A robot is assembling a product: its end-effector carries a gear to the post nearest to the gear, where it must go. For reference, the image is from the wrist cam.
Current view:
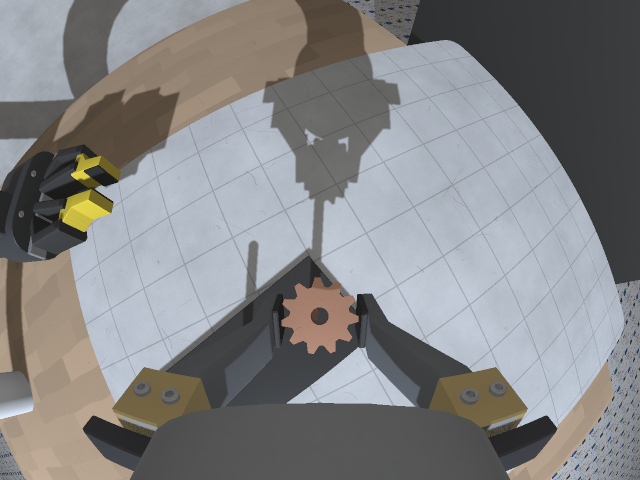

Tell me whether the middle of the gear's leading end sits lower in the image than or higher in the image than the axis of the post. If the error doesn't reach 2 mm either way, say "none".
none
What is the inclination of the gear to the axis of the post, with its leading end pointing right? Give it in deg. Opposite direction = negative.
0.0
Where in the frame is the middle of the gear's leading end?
(319, 314)
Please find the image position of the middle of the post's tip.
(311, 314)
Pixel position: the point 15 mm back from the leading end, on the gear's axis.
(319, 316)
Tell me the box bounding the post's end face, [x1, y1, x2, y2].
[304, 308, 317, 320]
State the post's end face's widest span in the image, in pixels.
13 px
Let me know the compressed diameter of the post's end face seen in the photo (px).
12 px
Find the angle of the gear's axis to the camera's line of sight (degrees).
2.2°
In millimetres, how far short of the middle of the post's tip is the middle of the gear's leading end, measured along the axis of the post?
Hard to tell when looking along the axis: probably 0 to 8 mm. A side view would settle it.
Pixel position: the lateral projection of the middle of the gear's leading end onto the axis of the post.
(310, 315)
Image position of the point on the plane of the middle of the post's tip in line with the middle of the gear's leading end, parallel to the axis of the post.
(319, 314)
